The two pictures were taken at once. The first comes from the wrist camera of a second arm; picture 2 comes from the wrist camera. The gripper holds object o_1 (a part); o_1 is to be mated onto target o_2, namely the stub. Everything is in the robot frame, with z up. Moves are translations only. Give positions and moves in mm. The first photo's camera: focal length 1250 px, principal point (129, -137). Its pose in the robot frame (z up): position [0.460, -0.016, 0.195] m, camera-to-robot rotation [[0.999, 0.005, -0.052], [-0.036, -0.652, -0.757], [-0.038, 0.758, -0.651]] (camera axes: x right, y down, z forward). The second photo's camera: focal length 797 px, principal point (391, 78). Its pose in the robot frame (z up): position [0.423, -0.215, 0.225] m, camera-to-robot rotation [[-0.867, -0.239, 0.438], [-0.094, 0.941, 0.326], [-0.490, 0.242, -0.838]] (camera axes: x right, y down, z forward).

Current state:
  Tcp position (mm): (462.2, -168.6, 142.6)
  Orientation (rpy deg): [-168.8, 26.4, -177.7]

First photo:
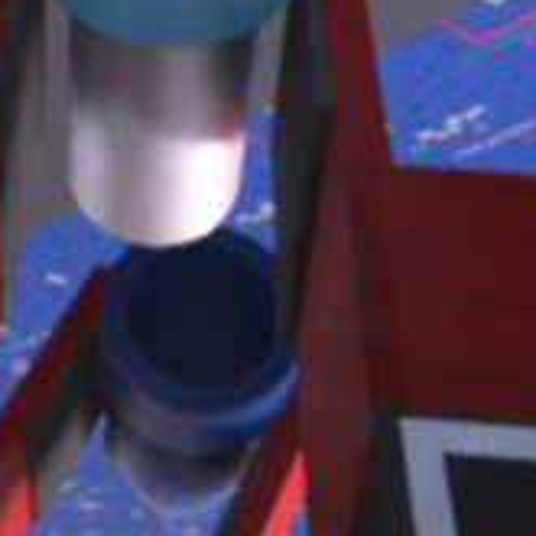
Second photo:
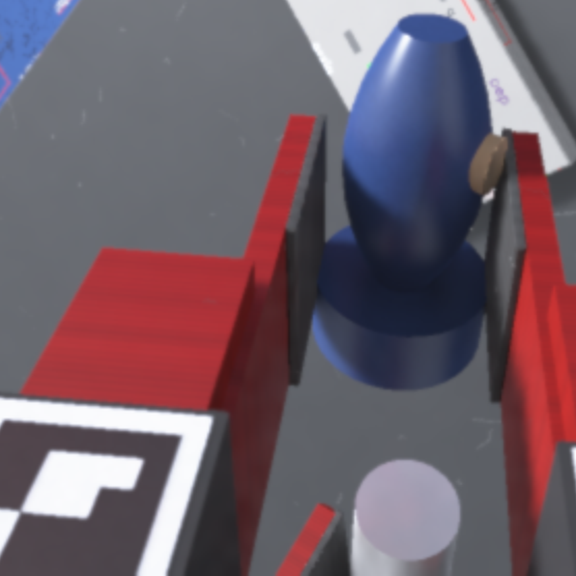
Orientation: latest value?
[-168.8, 26.4, -177.7]

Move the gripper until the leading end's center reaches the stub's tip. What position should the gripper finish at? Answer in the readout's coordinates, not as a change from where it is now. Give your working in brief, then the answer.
Now at (462.2, -168.6, 142.6)
Move by (-4.6, 30.1, -1.2)
x: 462.2 - 4.6 = 457.6
y: -168.6 + 30.1 = -138.5
z: 142.6 - 1.2 = 141.4
Final answer: (457.6, -138.5, 141.4)
